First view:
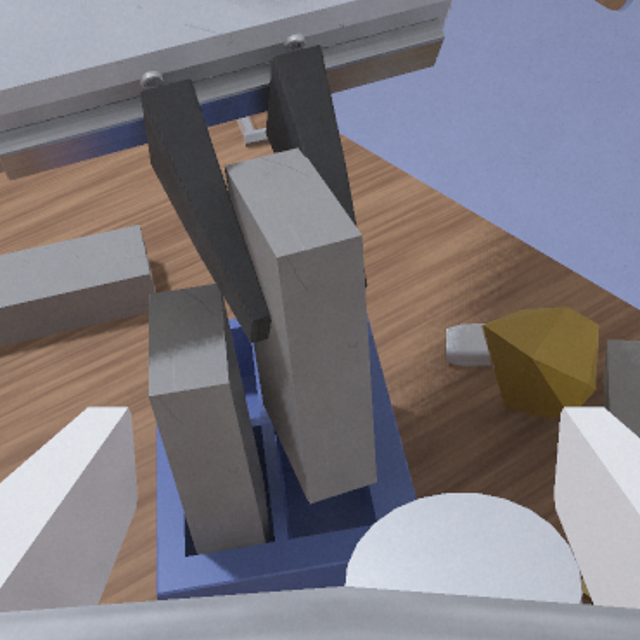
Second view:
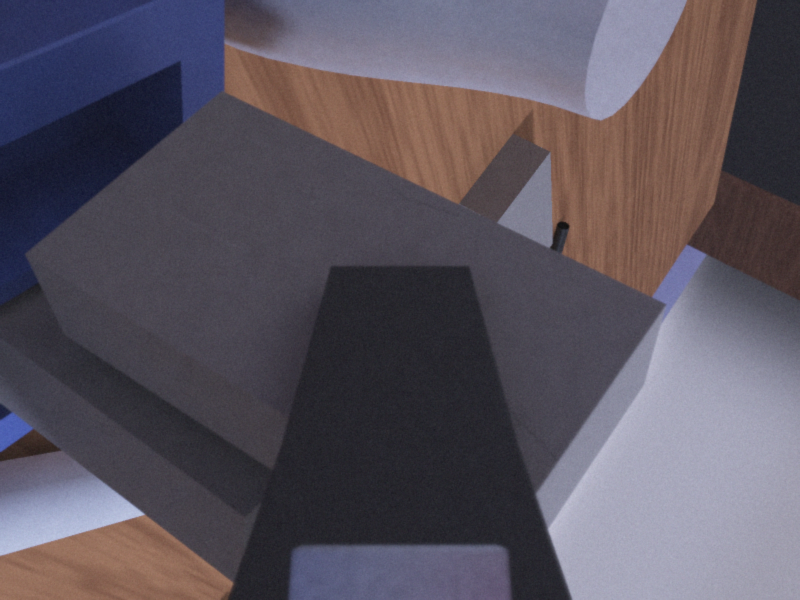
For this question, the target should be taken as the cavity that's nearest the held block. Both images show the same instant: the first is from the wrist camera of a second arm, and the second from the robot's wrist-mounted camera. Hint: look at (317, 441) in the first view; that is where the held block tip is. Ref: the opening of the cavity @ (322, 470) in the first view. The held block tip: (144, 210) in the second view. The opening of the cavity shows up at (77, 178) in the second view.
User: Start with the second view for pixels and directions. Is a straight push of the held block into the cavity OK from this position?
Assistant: Not yet. Roll the held block 12° clockwise, as seen from its tail end. Then slide it straight in.
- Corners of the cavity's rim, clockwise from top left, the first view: (273, 422), (352, 409), (377, 524), (288, 539)
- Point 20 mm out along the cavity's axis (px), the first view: (313, 417)
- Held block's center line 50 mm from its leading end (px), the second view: (423, 366)
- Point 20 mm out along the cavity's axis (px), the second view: (172, 237)
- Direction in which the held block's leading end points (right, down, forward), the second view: [-0.82, -0.44, 0.38]
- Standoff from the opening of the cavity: 12.6 mm
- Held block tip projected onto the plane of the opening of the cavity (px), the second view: (85, 174)
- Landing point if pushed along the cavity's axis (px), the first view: (322, 474)
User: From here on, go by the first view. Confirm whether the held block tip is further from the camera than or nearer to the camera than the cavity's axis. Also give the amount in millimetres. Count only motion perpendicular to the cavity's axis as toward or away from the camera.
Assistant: Nearer, 1.6 mm
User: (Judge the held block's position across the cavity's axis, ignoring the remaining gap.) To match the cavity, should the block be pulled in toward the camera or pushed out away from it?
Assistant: Pushed out
